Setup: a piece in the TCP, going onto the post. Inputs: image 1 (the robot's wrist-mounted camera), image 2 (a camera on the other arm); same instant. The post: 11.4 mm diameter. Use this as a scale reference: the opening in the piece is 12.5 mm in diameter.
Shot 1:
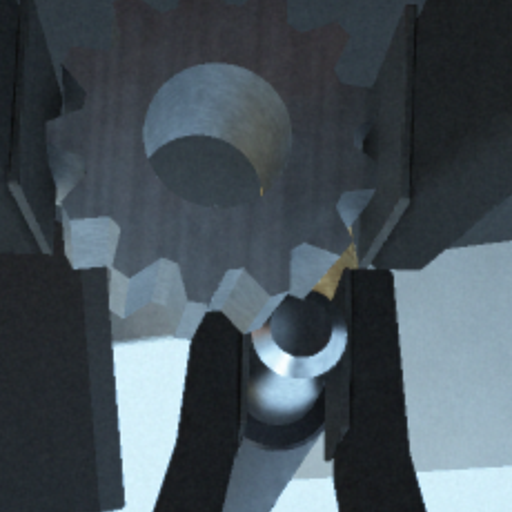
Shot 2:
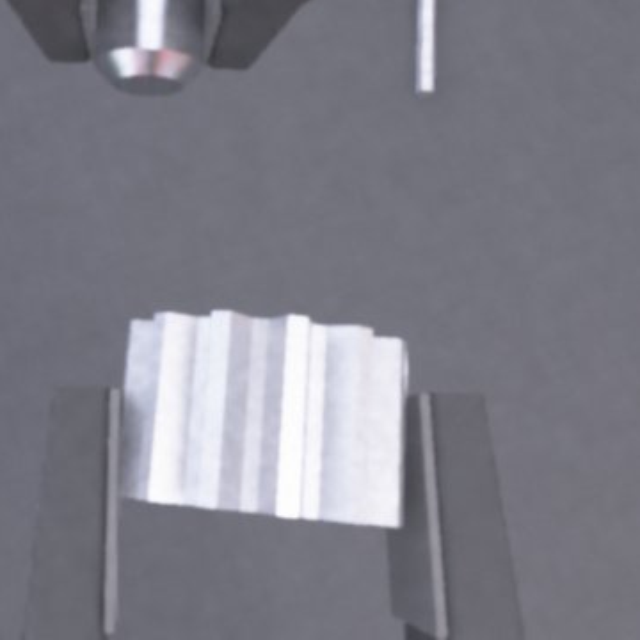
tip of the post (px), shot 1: (301, 327)
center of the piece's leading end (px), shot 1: (199, 196)
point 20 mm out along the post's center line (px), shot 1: (326, 267)
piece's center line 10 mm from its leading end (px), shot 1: (209, 162)
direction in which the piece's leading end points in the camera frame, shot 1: [-0.06, 0.09, 0.99]
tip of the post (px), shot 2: (147, 85)
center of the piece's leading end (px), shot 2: (265, 339)
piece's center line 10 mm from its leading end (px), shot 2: (259, 438)
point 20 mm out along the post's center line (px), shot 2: (139, 278)
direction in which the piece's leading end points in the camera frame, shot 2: [0.10, -0.95, 0.29]
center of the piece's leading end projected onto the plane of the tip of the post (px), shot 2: (269, 104)
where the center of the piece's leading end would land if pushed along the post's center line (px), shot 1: (190, 284)
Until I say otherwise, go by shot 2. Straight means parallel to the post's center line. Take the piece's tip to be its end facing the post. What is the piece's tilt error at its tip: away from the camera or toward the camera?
The tip is off by 6.8° away from the camera.
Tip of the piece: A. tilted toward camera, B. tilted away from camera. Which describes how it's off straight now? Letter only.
B
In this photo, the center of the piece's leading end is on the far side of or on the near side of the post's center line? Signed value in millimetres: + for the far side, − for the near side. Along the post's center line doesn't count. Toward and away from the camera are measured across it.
5.6
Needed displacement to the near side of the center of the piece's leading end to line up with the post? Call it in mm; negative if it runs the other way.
5.6
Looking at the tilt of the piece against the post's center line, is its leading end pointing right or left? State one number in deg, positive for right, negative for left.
3.0
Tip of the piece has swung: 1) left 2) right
2
